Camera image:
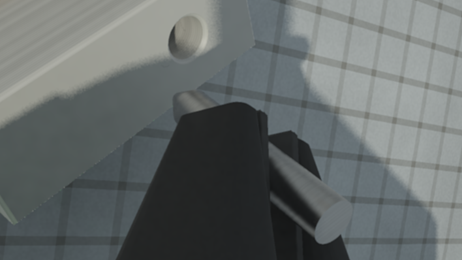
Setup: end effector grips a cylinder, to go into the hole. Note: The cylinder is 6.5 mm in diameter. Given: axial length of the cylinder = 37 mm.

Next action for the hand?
Swing the cylinder's rear end 6 degrees toward the top of the picture and 6 degrees further from the camera, pivoting on its tip. Shift the cylinder 9.4 mm toward the top of the picture and 2.5 mm further from the camera. Then slide it straight in.

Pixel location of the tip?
(177, 97)

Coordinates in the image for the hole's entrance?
(188, 39)

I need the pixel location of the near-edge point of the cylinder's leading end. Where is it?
(173, 95)

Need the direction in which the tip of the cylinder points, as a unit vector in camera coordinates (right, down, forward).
[-0.62, -0.49, 0.61]

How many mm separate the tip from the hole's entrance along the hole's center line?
6.2 mm

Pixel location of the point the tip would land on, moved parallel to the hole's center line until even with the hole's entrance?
(153, 84)

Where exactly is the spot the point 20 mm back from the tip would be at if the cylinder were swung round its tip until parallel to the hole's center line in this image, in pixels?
(266, 148)
